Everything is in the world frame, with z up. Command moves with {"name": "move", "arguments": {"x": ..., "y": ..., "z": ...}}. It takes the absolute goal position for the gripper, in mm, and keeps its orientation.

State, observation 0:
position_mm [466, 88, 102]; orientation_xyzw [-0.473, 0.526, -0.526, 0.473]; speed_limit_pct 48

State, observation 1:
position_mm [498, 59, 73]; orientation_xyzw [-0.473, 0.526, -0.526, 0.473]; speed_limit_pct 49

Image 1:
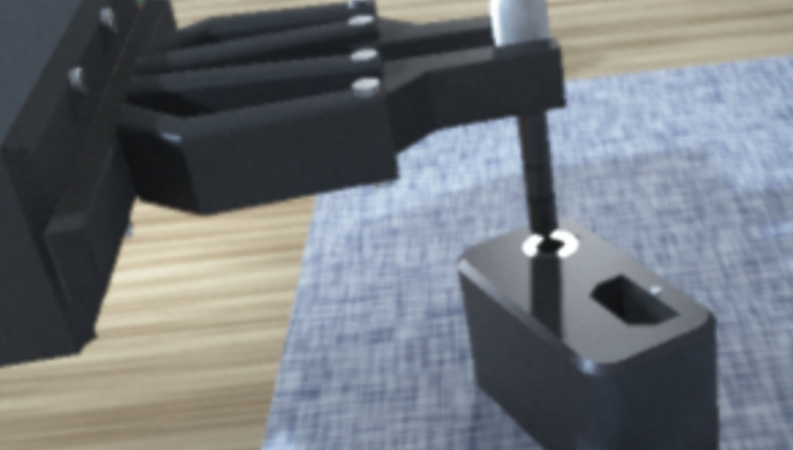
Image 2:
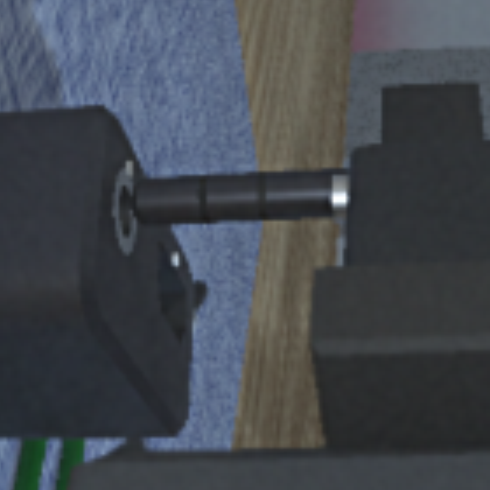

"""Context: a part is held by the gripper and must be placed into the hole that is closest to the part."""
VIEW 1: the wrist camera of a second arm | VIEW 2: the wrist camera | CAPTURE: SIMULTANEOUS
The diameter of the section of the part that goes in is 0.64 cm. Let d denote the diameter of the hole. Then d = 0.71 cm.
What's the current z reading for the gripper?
73 mm

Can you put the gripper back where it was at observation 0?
{"name": "move", "arguments": {"x": 466, "y": 88, "z": 102}}
